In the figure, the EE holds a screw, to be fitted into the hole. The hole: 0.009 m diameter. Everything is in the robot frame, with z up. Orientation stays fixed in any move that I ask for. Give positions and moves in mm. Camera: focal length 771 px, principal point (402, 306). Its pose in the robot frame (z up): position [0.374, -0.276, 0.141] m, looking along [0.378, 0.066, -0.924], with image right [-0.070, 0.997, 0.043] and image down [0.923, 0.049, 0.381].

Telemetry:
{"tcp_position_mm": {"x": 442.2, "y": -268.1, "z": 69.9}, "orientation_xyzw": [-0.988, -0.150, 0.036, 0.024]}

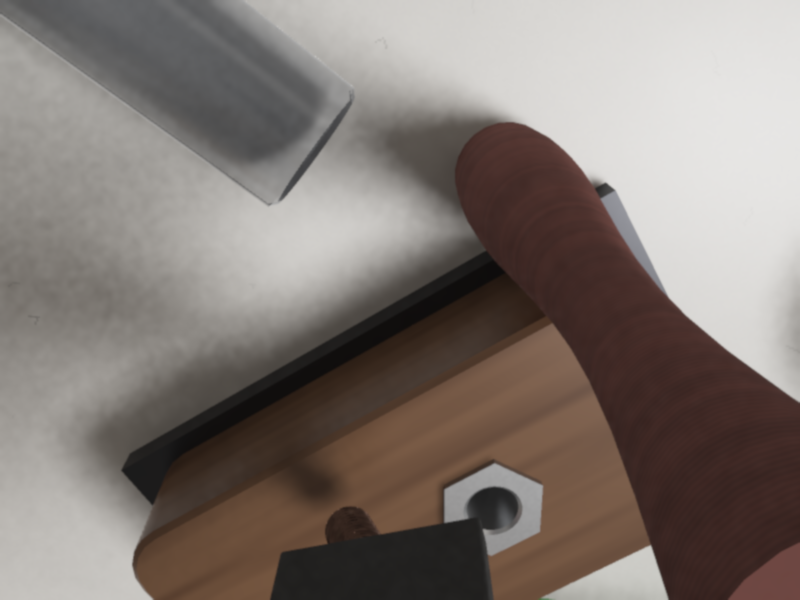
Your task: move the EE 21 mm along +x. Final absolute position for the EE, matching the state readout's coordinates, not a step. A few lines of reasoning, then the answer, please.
Now at {"x": 442.2, "y": -268.1, "z": 69.9}
Move by {"x": 21.0, "y": 0.0, "z": 0.0}
x: 442.2 + 21.0 = 463.2
y: -268.1 + 0.0 = -268.1
z: 69.9 + 0.0 = 69.9
Answer: {"x": 463.2, "y": -268.1, "z": 69.9}
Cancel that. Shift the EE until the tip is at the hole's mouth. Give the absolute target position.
{"x": 443.5, "y": -243.5, "z": 62.3}
